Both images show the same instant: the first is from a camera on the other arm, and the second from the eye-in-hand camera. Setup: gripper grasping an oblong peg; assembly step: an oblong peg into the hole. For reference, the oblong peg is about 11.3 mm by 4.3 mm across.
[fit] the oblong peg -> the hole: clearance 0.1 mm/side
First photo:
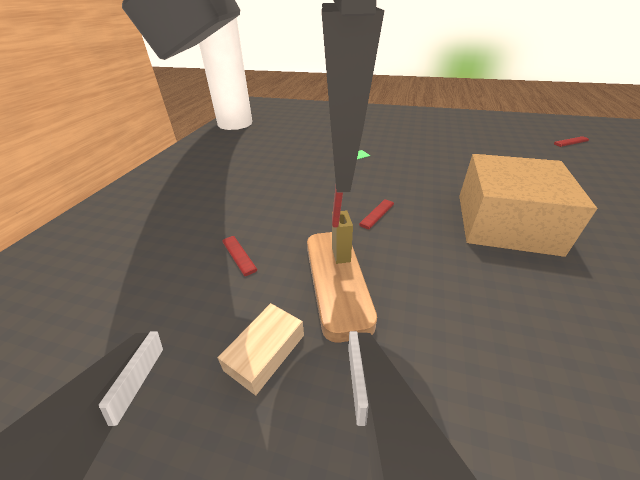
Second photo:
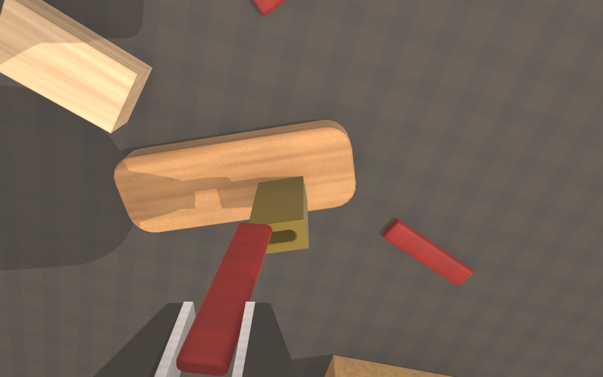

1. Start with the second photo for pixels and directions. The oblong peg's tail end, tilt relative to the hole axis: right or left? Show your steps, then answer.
Leading end at (255, 228)
30 mm back along its center line: (227, 300)
If it were straight, that would be at (241, 294)
The difference has a component of 13.5 px left
At about 4.13 px/mm, that's 13.5 / 4.13 = 3.3 mm
Its tail end leans asin(3.3 / 30) = 6° that way, so its leading end points right
Final answer: Left
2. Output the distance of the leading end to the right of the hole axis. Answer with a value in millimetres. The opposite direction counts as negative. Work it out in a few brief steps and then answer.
Leading end at (255, 228), hole at (278, 237)
Gap along the axis ≈ 2.2 mm
Pushed straight in, it lands at (255, 224)
Its miss has a component of 24.5 px left
Scale that way ≈ 3.12 px/mm
Offset = 24.5 / 3.12 = 7.9 mm
Final answer: -7.9
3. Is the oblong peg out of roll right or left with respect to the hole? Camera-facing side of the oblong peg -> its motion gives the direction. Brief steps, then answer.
Across its leading end, its midline runs from (239, 227) to (271, 229)
Matched to the hole, that would run from (239, 229) to (270, 227)
So it's rolled about 9° right
Final answer: Right
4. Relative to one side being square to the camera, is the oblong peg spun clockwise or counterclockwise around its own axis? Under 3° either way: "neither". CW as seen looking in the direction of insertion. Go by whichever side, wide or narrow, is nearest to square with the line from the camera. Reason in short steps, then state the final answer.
Across its leading end, its midline runs from (239, 227) to (271, 229)
Square to the camera, that would run from (239, 222) to (270, 233)
So it's rolled about 21° counterclockwise
Final answer: Counterclockwise
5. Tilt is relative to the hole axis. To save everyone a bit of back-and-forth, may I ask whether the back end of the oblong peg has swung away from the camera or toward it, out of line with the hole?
Away
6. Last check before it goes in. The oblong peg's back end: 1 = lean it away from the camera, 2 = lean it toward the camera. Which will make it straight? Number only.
2
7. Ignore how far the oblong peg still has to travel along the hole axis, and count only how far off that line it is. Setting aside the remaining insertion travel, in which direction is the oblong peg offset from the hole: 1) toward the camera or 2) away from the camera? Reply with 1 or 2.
1
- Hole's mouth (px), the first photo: (342, 218)
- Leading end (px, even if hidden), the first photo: (335, 222)
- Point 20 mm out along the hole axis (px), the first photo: (342, 193)
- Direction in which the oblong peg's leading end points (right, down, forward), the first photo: [-0.05, 0.68, 0.73]
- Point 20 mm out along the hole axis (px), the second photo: (274, 277)
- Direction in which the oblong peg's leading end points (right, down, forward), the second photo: [0.12, -0.50, 0.86]
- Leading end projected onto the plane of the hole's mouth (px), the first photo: (335, 224)
